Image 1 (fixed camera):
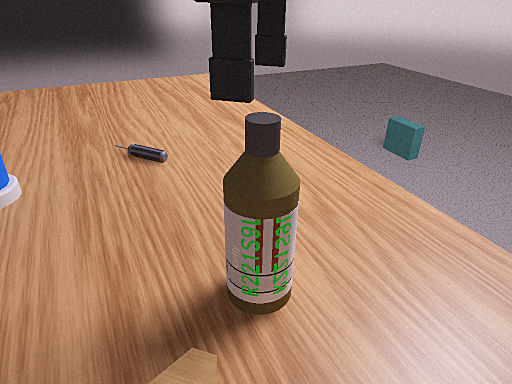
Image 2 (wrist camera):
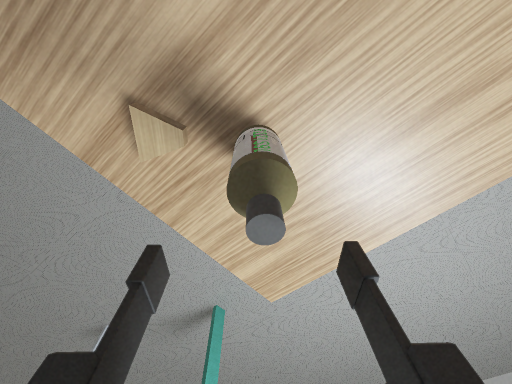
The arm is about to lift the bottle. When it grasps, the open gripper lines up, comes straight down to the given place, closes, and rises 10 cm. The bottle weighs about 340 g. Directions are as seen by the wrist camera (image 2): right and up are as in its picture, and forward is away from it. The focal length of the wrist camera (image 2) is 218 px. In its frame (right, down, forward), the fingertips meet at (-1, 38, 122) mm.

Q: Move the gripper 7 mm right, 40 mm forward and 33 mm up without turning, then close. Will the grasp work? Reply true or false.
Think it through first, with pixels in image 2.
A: Open fingertips: (198, 198) and (328, 196)
Their height above the table: 159 mm
Way in: clear.
The fingers overlap it by 21 mm from their tips.
Width at the pads: 26 mm
Once gripped, the pads press on it about 15° from head-on.
Weight: about 340 g
Center of mass: (260, 169), 10 mm horizontally from the middle of where it's gripped
The pads can hold that.
Answer: true
